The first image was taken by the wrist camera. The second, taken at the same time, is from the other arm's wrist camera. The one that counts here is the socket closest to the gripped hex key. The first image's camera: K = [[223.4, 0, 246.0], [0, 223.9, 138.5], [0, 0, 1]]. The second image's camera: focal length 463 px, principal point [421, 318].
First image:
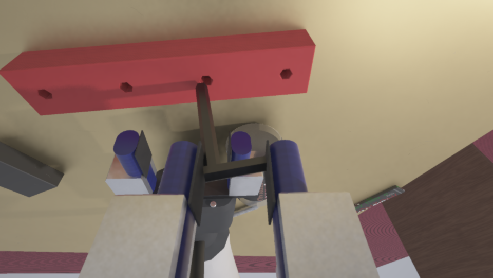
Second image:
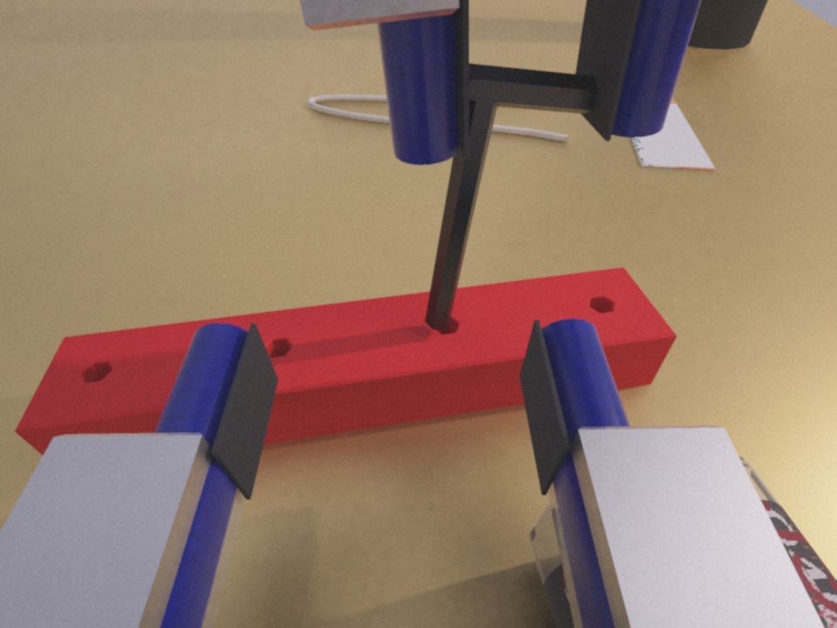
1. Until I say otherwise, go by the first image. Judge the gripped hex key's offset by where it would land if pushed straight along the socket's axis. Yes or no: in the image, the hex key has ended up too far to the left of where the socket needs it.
Yes
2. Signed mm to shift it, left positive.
-2.6 mm
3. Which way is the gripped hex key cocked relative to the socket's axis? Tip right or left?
left
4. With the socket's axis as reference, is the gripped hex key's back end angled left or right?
right
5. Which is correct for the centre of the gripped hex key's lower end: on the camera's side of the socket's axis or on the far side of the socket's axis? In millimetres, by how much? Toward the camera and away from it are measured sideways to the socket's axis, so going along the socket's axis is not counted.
far side, 2.5 mm
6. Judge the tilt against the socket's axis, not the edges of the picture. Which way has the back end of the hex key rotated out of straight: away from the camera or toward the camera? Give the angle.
Toward the camera, 3°
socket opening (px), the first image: [206, 81]
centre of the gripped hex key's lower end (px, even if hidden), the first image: [201, 86]
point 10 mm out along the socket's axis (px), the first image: [205, 90]
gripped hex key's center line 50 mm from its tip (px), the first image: [209, 148]
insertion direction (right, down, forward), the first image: [-0.07, -0.74, 0.67]
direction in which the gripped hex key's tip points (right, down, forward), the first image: [-0.21, -0.71, 0.67]
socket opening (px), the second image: [446, 324]
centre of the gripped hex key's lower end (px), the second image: [436, 322]
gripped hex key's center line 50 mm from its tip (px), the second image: [470, 155]
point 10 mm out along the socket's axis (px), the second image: [446, 299]
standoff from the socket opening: 3.1 mm
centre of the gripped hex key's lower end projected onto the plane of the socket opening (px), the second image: [436, 330]
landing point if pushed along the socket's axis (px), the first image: [201, 83]
